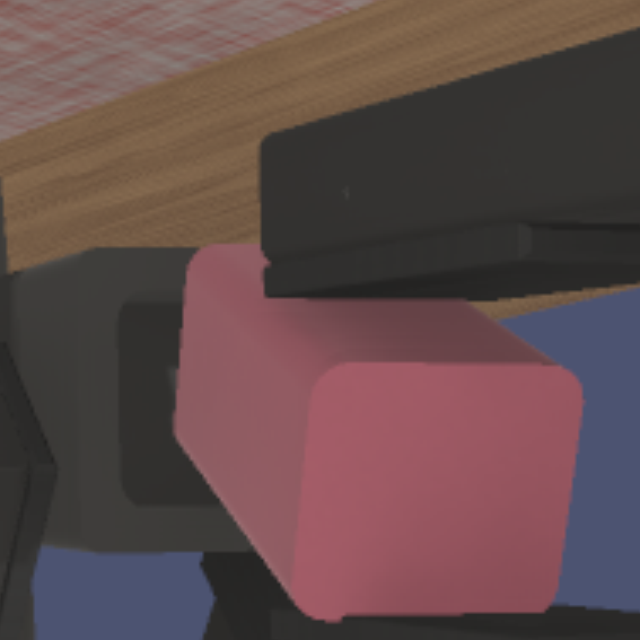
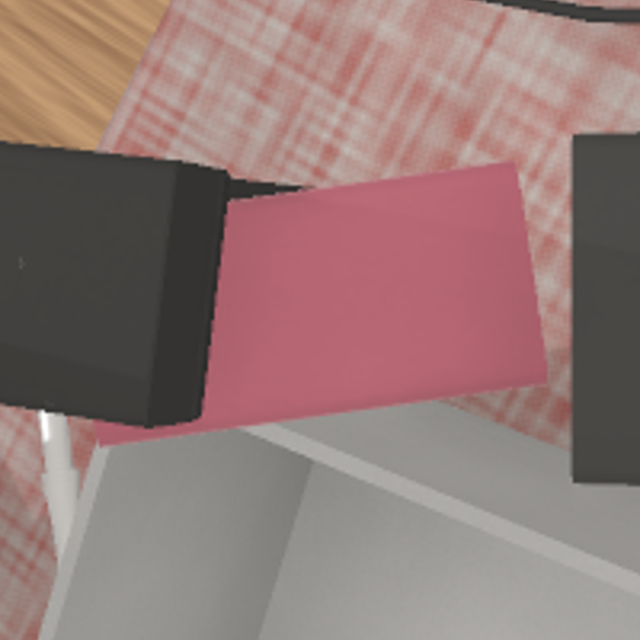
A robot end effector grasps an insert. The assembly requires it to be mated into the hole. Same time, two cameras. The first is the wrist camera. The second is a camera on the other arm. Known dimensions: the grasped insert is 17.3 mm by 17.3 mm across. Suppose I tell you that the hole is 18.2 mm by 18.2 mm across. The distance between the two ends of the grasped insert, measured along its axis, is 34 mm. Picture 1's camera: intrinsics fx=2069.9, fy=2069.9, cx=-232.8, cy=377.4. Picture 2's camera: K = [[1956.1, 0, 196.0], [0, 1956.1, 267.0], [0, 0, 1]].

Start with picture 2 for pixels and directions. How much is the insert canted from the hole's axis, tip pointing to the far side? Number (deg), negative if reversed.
19
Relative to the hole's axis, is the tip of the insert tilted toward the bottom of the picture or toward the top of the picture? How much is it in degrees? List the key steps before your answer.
Tip at [518, 275]
20 mm back along its center line: [268, 311]
If it were straight, that would be at [278, 275]
The difference has a component of 35.1 px toward the bottom of the picture
At about 12.3 px/mm, that's 35.1 / 12.3 = 2.9 mm
Its back end leans asin(2.9 / 20) = 8° that way, so its tip points toward the top of the picture
=> up, 8°
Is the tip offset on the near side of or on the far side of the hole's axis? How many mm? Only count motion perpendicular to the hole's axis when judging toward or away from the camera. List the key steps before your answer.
Picture 2: tip at [518, 275], hole at [598, 308]
Picture 1: tip at [288, 351], hole at [223, 399]
Let g be the gap along the axis, d the offset away from picture 2's camera, and s the offset downward in picture 2
s ≈ -2.6 mm
In picture 2 it looks 6.2 mm out along the axis: 0.99 g - 0.16 d = 6.2
In picture 1 it looks -3.4 mm across the axis (down is positive): -1.0 d - 0.08 s = -3.4
Solving: g = 6.8 mm, d = 3.6 mm
=> far side, 3.6 mm
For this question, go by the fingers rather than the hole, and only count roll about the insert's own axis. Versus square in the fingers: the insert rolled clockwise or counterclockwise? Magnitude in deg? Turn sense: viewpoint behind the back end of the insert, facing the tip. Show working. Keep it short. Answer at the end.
Across its tip, its midline runs from [502, 167] to [534, 383]
Square in the fingers, that would run from [502, 168] to [535, 383]
So it's rolled about 1° clockwise
=> clockwise, 1°
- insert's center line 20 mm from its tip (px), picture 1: [366, 427]
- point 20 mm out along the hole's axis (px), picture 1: [333, 391]
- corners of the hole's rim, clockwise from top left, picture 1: [116, 288], [324, 289], [329, 508], [120, 511]
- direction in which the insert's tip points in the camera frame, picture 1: [-0.03, -0.28, 0.96]
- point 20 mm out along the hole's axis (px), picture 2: [346, 307]
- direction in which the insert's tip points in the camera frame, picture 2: [0.99, -0.14, -0.03]
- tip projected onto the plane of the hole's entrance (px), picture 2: [605, 275]
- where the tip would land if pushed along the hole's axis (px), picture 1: [252, 355]
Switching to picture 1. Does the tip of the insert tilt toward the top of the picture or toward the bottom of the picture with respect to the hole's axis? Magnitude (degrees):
up, 18°
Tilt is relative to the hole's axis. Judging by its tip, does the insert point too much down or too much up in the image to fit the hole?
up
